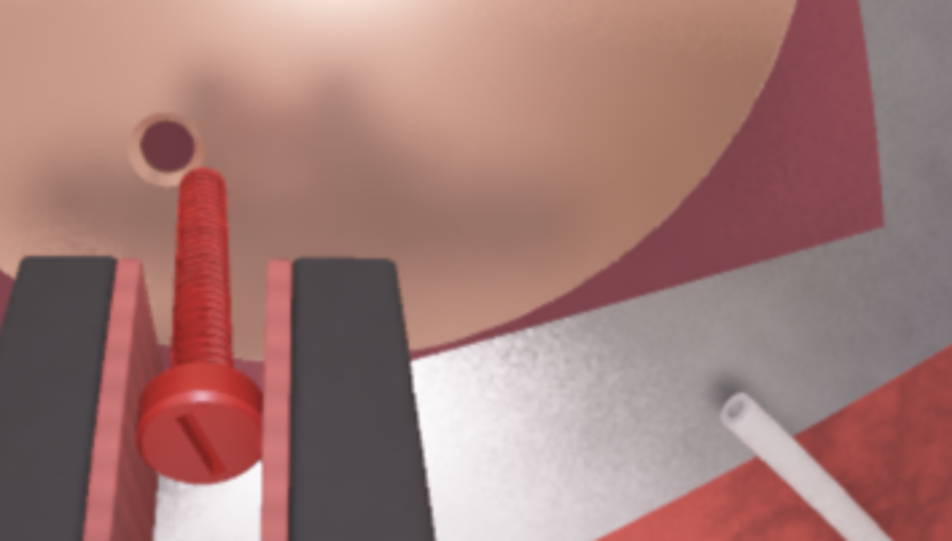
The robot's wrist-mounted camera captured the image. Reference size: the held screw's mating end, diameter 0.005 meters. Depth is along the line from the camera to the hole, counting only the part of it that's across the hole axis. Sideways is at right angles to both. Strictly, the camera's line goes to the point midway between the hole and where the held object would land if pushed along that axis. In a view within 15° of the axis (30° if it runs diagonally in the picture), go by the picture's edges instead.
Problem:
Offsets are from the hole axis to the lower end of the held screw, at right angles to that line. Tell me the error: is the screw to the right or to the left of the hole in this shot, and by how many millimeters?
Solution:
To the right, 5.4 millimeters
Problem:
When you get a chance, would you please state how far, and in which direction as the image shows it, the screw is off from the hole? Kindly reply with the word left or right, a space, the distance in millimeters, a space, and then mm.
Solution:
right 5.4 mm
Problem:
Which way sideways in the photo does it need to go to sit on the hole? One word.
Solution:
left
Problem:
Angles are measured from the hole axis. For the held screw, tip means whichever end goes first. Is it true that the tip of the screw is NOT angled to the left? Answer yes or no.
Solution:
no
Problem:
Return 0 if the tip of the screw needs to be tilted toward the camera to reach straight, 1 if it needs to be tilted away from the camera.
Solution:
1
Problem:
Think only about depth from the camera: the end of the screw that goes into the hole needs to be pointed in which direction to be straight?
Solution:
Away from the camera
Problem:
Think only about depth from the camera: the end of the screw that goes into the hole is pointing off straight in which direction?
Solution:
Toward the camera
